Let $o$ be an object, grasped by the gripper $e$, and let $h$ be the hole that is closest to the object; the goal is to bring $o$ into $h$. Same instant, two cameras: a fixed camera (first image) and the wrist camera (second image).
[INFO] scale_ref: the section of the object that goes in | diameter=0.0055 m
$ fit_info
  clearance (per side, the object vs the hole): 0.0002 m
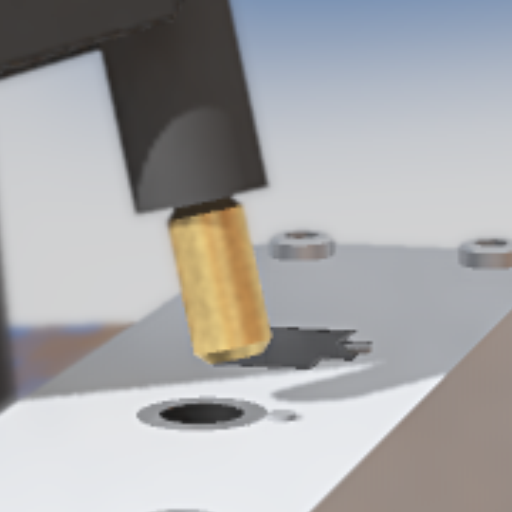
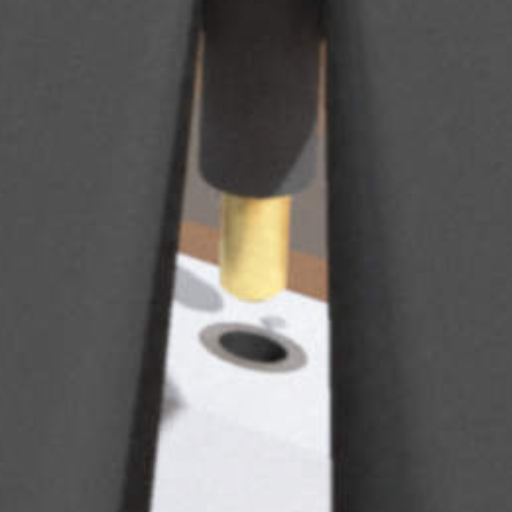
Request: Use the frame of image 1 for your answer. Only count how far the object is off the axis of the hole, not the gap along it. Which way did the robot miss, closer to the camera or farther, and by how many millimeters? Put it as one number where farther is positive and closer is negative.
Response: +0.9 mm

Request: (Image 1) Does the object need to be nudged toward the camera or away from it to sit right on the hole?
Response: Toward it

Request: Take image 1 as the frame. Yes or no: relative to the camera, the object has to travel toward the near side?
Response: Yes

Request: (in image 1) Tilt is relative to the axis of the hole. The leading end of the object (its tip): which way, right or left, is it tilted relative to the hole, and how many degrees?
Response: Right, 10.7°

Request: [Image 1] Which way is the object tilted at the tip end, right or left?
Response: Right

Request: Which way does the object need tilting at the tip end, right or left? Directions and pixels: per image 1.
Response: Left

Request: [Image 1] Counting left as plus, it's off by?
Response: -2.4 mm

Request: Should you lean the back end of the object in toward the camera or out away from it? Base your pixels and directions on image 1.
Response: toward

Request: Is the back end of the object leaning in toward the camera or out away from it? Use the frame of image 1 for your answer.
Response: away

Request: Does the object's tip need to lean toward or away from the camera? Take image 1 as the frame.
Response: It needs to lean away from the camera.
